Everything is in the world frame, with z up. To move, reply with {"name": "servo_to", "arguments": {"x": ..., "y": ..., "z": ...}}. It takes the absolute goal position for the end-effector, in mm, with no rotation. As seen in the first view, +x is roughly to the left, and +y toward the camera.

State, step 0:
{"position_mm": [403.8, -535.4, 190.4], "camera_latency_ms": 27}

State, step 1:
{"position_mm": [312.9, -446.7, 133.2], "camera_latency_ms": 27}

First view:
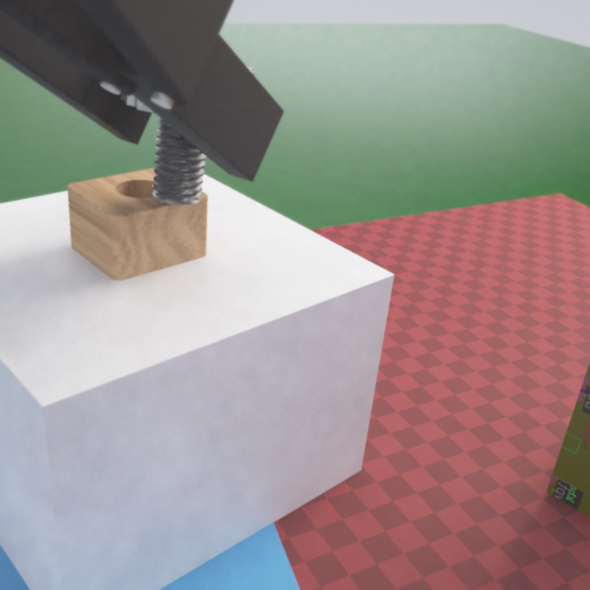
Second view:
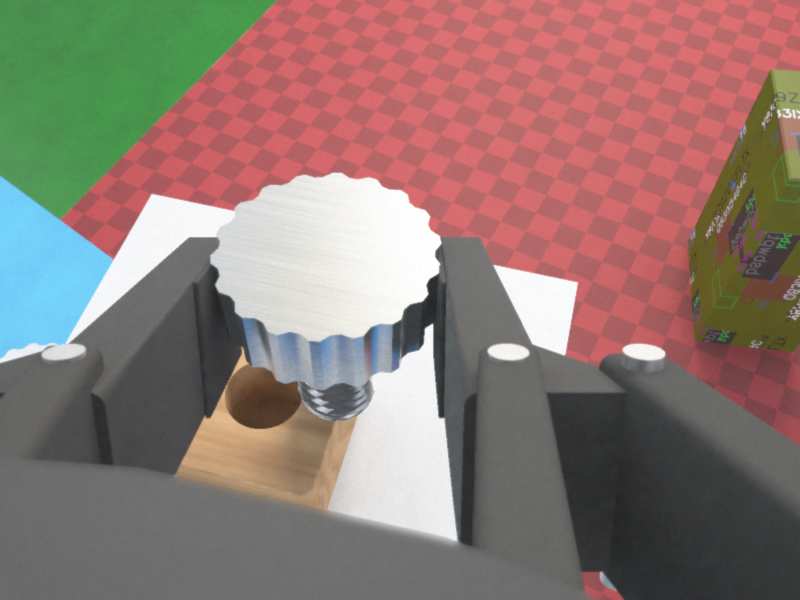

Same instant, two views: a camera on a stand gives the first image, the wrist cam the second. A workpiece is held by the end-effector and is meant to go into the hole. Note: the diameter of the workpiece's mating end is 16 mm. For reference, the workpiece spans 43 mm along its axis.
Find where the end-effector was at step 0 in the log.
[403.8, -535.4, 190.4]
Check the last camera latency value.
27 ms
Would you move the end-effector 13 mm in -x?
{"name": "servo_to", "arguments": {"x": 299.9, "y": -446.7, "z": 133.2}}
